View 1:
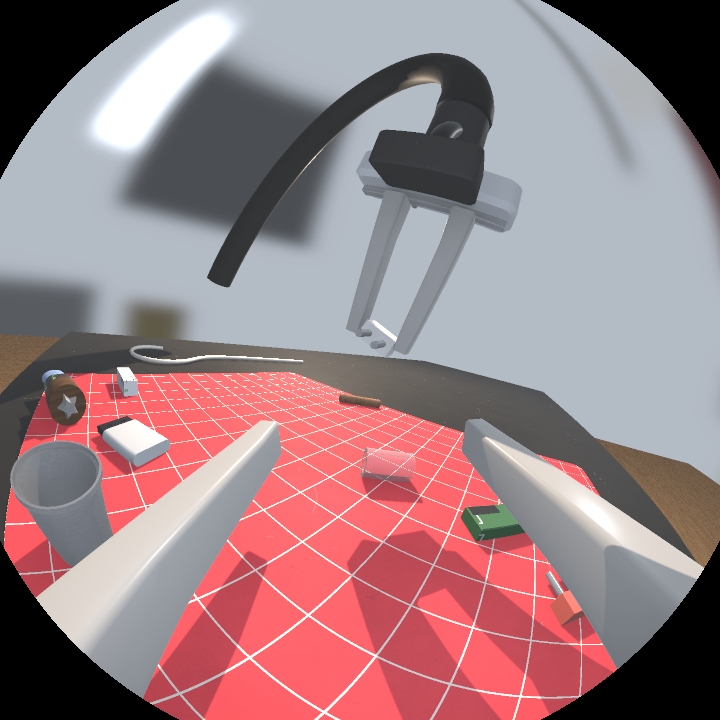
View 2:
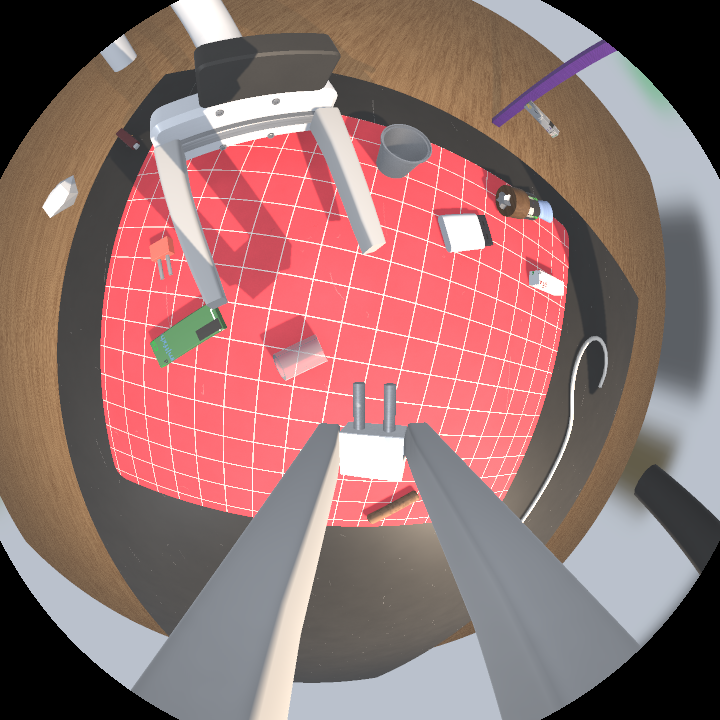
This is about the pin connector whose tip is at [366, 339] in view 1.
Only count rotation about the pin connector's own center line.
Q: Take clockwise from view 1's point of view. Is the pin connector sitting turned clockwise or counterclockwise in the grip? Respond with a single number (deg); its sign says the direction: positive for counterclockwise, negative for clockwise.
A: -15.0

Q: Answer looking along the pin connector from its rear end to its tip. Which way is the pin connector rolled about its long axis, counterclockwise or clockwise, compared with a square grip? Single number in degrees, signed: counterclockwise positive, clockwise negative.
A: 15.0

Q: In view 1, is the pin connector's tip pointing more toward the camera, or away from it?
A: toward

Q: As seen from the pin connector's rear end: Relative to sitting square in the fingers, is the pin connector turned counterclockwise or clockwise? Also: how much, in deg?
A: counterclockwise, 15.0°
